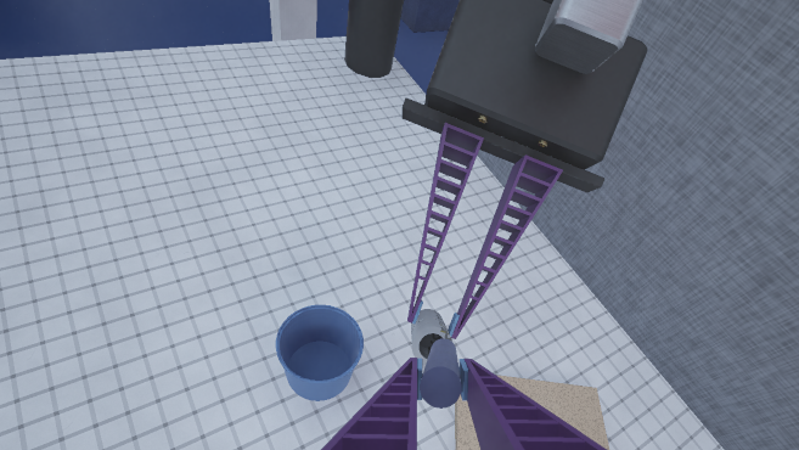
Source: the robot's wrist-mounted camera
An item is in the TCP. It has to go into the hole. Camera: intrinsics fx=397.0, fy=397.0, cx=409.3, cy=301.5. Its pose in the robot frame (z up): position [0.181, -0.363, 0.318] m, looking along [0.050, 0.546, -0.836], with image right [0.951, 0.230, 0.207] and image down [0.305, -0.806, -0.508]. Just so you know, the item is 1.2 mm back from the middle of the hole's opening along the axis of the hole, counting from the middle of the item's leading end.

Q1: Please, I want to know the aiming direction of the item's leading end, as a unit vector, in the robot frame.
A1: [0.14, 0.58, -0.80]

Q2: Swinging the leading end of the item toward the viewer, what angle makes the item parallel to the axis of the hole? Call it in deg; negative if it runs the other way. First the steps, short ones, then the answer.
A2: If it were straight, the item would be seen about 16° from end-on
It's seen about 8° from end-on
Its rear end leans 16 - 8 = 8° toward the viewer, so its leading end points away from the viewer
Answer: 8

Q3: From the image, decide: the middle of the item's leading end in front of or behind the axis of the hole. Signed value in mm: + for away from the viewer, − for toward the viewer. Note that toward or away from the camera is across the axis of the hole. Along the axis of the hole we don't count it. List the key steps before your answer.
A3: Leading end at [443, 351], hole at [432, 346]
Gap along the axis ≈ 1.2 mm
Pushed straight in, it lands at [443, 350]
Its miss has a component of 6.5 px away from the viewer
Scale that way ≈ 1.87 px/mm
Offset = 6.5 / 1.87 = 3.5 mm
Answer: 3.5

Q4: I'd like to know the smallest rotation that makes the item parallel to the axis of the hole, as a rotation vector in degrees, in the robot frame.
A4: [5, 6, 5]

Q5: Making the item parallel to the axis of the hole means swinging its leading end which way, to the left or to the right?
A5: Left

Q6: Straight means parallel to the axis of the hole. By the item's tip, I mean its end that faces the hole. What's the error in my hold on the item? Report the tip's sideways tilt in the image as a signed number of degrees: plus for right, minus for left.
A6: 4°

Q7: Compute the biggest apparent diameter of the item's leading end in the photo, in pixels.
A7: 26

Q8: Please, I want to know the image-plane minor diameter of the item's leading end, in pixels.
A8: 25

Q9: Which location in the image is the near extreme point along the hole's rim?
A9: [428, 333]

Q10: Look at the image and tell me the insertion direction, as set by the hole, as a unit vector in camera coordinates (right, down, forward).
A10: [0.00, -0.15, 0.99]

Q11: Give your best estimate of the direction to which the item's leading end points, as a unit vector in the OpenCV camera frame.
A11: [0.10, -0.02, 1.00]

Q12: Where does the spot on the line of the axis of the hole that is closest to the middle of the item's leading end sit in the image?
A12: [432, 347]

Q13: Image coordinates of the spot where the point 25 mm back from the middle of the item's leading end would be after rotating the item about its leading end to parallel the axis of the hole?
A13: [448, 366]
